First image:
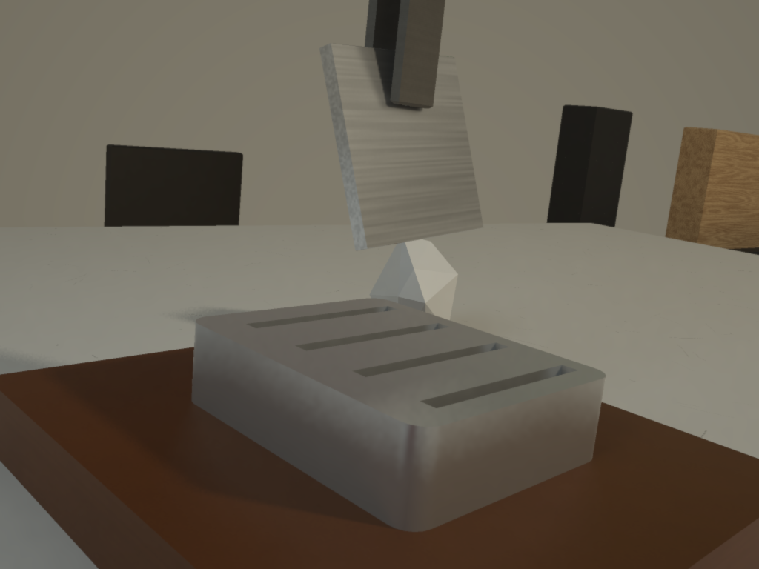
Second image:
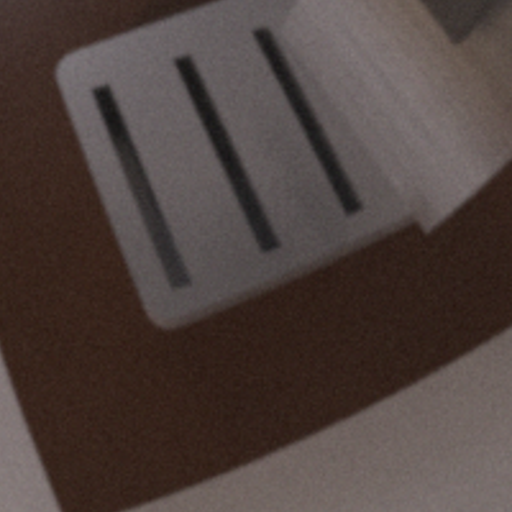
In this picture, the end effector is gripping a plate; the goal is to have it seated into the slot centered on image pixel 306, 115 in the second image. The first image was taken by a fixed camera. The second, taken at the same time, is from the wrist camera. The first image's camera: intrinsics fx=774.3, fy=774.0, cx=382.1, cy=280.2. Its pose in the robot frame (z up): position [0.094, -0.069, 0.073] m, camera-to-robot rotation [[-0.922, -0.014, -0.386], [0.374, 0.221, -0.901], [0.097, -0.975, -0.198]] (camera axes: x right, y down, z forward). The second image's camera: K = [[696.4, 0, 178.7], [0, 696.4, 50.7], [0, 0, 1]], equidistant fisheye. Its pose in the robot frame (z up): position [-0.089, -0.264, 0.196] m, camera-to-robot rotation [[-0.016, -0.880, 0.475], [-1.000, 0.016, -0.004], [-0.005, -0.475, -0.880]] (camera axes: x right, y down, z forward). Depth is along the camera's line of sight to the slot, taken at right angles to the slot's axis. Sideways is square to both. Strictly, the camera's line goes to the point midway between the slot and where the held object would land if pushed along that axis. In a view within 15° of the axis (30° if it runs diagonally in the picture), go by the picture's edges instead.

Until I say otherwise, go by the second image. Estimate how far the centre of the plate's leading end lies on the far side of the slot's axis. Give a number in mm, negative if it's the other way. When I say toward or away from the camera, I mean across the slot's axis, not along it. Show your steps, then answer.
The second image: bottom at (358, 124), slot at (306, 115)
The first image: bottom at (424, 238), slot at (378, 335)
Let g be the gap along the axis, d the offset away from the second image's camera, and s the offset to the right in the second image
s ≈ 14.1 mm
In the second image it looks 2.9 mm out along the axis: 0.42 g + 0.9 d - 0.07 s = 2.9
In the first image it looks 35.0 mm out along the axis: 0.96 g + 0.03 d + 0.27 s = 35.0
Solving: g = 32.8 mm, d = -11.0 mm
Answer: -11.0
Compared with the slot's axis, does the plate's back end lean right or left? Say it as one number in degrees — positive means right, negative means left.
6
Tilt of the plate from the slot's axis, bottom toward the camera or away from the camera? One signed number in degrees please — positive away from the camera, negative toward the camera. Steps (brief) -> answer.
Bottom at (358, 124)
30 mm back along its center line: (413, 50)
If it were straight, that would be at (388, 71)
The difference has a component of 32.9 px away from the camera
At about 3.84 px/mm, that's 32.9 / 3.84 = 8.6 mm
Its back end leans asin(8.6 / 30) = 17° that way, so its bottom points toward the camera
Answer: -17
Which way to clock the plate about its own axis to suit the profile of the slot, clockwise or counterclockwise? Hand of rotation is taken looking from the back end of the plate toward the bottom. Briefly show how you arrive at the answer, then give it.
Across its bottom, its midline runs from (288, 29) to (433, 229)
Matched to the slot, that would run from (297, 27) to (423, 234)
So it's rolled about 6° counterclockwise
Answer: clockwise
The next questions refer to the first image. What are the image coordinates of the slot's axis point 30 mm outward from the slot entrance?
(387, 248)
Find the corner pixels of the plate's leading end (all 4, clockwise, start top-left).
(355, 251), (472, 230), (483, 228), (367, 248)
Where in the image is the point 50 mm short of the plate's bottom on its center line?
(400, 95)
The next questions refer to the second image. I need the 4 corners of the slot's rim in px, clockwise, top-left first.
(251, 31), (267, 24), (364, 208), (347, 216)
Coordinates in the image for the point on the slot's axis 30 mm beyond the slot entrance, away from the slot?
(323, 71)
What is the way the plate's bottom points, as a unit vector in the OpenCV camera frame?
[-0.23, 0.62, 0.75]
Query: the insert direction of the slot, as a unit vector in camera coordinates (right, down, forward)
[0.00, 0.48, 0.88]
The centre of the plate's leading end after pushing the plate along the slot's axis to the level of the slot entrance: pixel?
(333, 166)
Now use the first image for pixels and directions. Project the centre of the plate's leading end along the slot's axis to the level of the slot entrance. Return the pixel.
(415, 329)
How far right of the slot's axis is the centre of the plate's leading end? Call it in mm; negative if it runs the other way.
12.3
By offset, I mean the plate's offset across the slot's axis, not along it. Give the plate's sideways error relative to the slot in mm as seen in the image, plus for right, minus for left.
+12.3 mm
